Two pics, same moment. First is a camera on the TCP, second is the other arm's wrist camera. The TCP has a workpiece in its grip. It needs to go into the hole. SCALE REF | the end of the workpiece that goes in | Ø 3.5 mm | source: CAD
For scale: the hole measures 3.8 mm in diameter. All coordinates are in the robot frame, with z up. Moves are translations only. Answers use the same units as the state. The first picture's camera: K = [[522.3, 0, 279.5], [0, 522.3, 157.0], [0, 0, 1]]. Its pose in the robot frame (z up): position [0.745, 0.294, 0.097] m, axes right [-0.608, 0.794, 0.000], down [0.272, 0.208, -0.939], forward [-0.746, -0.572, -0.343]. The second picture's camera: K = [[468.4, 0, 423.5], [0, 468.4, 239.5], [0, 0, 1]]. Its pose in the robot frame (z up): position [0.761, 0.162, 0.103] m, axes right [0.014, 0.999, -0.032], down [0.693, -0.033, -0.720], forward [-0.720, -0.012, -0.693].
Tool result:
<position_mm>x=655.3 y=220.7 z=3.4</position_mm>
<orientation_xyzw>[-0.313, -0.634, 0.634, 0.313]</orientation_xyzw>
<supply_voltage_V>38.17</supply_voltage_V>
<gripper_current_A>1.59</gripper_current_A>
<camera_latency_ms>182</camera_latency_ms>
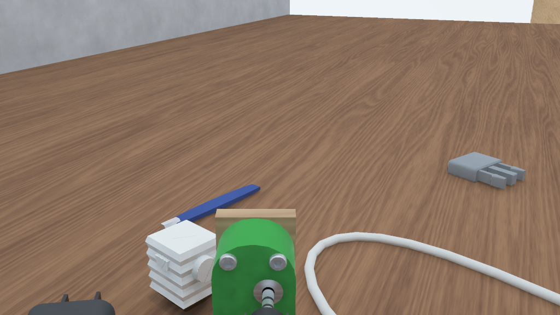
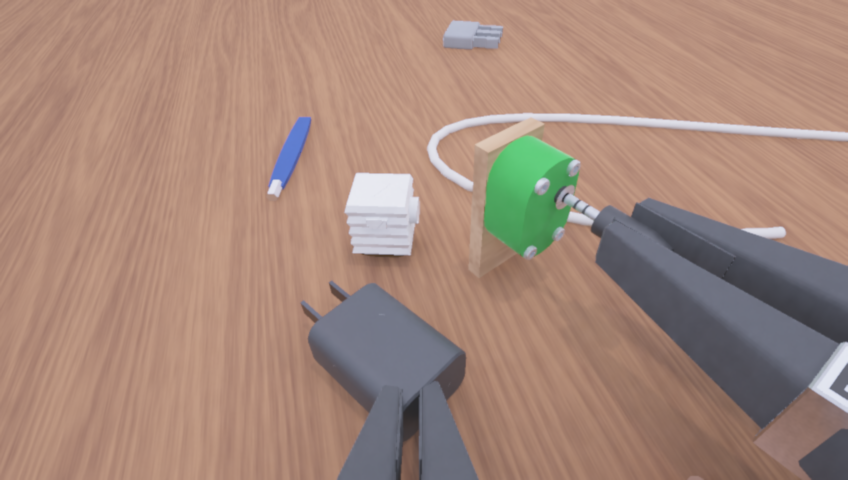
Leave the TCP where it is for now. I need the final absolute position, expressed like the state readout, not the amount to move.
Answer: x=655.3 y=220.7 z=3.4
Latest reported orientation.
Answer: [-0.313, -0.634, 0.634, 0.313]
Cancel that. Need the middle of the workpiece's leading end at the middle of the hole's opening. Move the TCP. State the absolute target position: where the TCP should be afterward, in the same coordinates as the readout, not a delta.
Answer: x=654.9 y=220.4 z=3.4
